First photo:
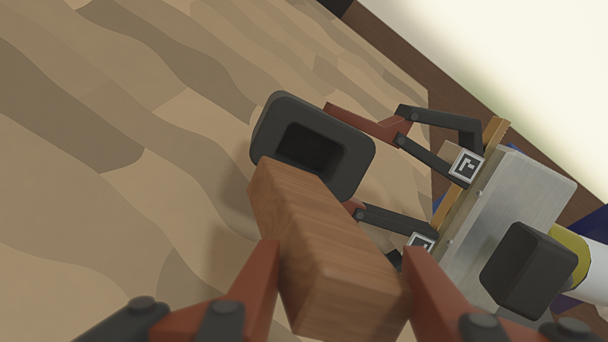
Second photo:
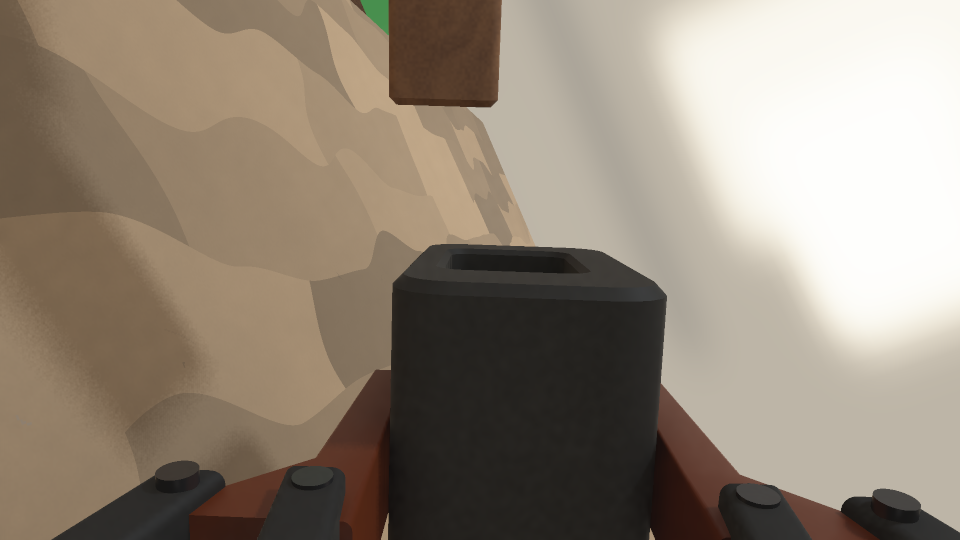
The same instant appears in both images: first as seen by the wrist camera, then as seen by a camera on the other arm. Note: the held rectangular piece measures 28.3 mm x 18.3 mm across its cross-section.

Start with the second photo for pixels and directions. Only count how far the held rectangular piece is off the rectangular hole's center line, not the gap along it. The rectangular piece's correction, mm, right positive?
13 mm
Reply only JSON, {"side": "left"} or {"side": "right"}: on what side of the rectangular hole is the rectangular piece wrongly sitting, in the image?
{"side": "left"}
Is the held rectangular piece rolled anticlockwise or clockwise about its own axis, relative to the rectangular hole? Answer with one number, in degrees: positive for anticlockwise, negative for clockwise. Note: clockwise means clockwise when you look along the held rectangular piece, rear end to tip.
2
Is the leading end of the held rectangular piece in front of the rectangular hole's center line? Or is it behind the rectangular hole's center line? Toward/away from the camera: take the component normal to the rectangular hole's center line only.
Behind
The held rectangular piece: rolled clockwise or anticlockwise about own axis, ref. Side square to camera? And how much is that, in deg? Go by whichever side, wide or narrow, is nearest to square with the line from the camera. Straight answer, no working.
Clockwise, 2°
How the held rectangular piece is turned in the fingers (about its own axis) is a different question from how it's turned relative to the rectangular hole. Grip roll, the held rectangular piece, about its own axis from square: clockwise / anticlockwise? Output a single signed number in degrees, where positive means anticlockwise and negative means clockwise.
-24
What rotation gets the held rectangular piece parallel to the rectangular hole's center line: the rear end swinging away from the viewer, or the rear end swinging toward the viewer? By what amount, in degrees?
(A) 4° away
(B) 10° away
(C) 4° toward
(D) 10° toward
B
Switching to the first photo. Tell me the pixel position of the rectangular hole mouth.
(309, 154)
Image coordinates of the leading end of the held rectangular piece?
(282, 183)
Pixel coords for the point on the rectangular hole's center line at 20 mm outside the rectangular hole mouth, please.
(314, 163)
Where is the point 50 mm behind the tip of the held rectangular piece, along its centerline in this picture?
(312, 235)
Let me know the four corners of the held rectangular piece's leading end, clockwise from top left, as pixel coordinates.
(262, 157), (315, 177), (300, 208), (248, 190)
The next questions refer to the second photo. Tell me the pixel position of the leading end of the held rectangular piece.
(445, 102)
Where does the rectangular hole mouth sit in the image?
(510, 259)
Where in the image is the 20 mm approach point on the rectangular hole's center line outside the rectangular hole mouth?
(515, 144)
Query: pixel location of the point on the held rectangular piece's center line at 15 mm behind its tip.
(447, 16)
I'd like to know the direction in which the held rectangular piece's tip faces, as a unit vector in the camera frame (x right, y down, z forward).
[-0.03, 0.95, 0.30]
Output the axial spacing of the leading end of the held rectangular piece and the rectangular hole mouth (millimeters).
28 mm
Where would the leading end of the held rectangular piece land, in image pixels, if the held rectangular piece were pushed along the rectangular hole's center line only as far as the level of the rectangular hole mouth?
(441, 250)
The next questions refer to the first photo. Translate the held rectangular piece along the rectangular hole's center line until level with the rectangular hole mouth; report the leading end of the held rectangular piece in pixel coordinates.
(280, 168)
